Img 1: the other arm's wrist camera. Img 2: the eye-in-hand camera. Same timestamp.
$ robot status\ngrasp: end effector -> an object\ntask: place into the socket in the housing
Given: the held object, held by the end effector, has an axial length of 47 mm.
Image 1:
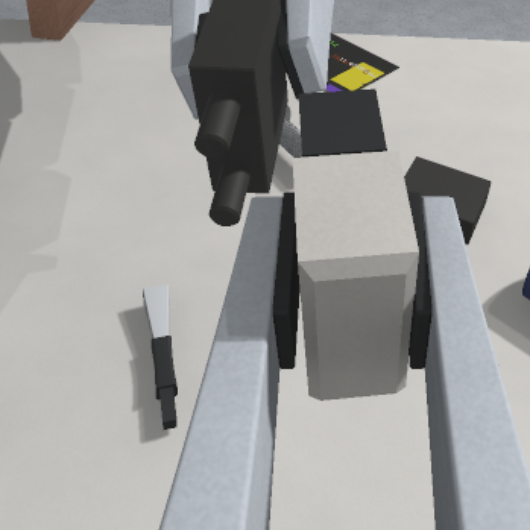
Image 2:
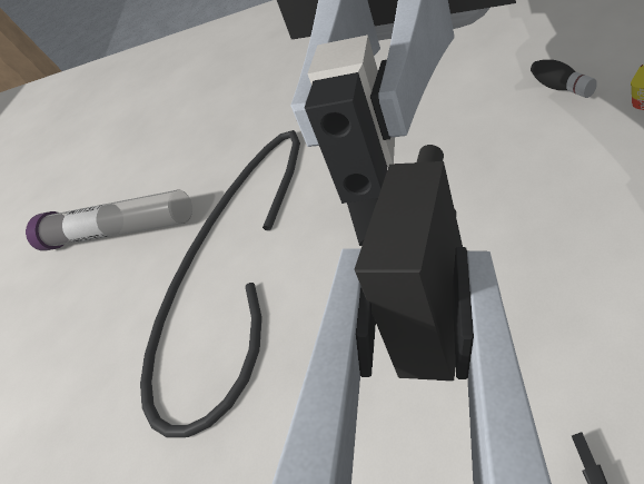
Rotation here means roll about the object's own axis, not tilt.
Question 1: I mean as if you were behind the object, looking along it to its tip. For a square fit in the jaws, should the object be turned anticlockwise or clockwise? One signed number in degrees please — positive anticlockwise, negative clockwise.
-12.6
